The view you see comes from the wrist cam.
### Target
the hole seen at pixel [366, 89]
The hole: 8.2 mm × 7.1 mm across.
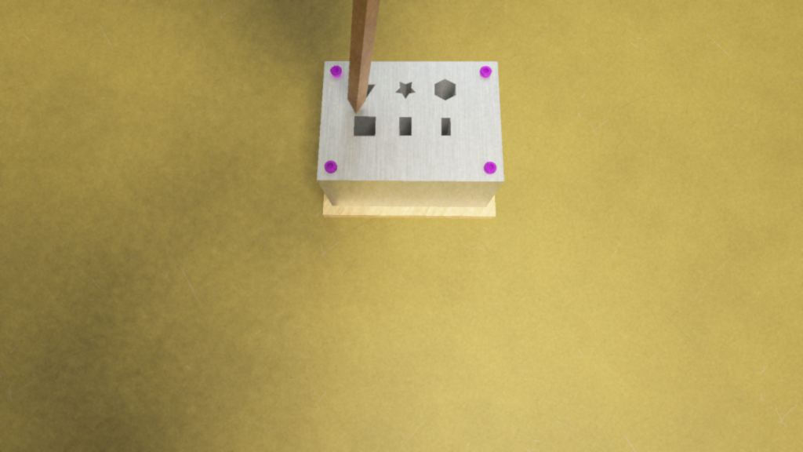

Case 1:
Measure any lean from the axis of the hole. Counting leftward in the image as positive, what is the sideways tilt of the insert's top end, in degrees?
-10°
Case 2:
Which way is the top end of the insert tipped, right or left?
It's tipped right.
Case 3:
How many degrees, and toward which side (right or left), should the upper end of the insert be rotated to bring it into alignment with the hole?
10° to the left
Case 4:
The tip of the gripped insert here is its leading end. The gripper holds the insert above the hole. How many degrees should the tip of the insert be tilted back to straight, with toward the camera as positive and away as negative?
+2°
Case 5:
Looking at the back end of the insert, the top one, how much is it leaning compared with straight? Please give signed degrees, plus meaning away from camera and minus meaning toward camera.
-2°
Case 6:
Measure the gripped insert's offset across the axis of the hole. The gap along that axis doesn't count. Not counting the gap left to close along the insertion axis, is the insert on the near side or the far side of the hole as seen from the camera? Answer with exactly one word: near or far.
near
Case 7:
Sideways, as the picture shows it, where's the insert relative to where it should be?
Too far left
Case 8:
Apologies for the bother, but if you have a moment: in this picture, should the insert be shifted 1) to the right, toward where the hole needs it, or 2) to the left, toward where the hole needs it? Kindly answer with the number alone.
1
